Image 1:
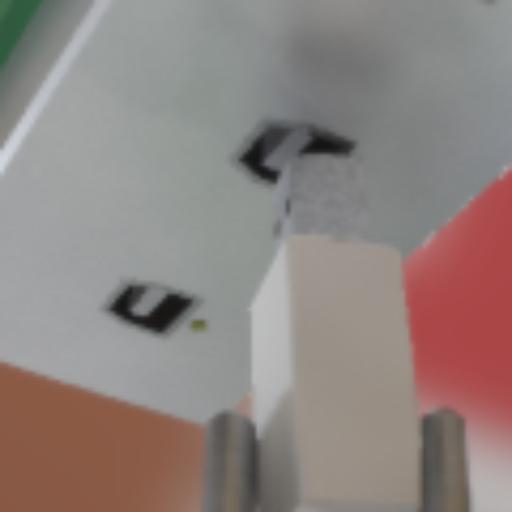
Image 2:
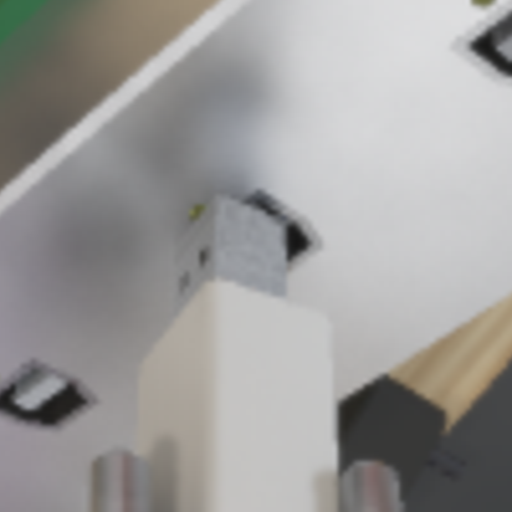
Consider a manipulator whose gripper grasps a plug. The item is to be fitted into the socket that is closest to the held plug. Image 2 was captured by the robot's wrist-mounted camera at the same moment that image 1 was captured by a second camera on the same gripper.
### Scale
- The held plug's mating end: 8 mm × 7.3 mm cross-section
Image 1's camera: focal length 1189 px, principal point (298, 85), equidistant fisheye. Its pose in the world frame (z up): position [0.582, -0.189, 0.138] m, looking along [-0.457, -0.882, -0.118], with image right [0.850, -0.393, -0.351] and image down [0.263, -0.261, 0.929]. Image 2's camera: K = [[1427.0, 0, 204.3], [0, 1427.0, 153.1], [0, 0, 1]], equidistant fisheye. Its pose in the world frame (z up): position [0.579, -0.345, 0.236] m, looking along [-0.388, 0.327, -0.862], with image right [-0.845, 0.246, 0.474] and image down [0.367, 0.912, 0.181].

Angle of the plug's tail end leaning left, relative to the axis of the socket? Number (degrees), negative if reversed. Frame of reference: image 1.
-3
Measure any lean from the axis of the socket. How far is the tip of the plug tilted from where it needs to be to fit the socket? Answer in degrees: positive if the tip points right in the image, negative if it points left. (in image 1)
-3°
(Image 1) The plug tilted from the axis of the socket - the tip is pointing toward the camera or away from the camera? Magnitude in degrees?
toward, 2 degrees
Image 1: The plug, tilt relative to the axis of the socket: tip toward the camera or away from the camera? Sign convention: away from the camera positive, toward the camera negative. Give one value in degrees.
-2
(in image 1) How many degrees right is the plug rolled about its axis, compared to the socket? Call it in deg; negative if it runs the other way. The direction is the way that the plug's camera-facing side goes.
-15
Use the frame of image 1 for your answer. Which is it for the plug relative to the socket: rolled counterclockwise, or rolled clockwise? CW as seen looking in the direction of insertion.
counterclockwise
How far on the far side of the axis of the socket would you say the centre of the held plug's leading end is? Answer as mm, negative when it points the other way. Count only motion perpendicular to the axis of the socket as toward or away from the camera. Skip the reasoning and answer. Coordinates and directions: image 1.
2.0
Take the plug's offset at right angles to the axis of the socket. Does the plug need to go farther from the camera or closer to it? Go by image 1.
Closer to the camera, by 2.0 mm.
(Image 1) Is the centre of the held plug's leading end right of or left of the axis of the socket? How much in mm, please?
right, 2.8 mm
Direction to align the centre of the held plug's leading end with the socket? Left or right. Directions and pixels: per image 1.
left
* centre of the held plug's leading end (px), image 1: (315, 176)
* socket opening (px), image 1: (287, 156)
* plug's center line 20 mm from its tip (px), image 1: (328, 350)
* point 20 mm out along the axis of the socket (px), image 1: (284, 325)
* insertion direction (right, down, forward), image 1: [0.01, -0.71, 0.70]
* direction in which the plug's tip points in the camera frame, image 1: [-0.05, -0.74, 0.67]
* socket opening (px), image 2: (258, 243)
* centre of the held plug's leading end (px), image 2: (232, 234)
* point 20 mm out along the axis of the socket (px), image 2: (273, 433)
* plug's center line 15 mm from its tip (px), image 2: (232, 369)
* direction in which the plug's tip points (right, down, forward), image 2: [0.01, -0.68, 0.73]
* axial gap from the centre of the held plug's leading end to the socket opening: 0.9 mm
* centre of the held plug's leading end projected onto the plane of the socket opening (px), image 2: (231, 226)
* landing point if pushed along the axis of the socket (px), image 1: (315, 169)
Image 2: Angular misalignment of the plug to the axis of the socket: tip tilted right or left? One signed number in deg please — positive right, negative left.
2
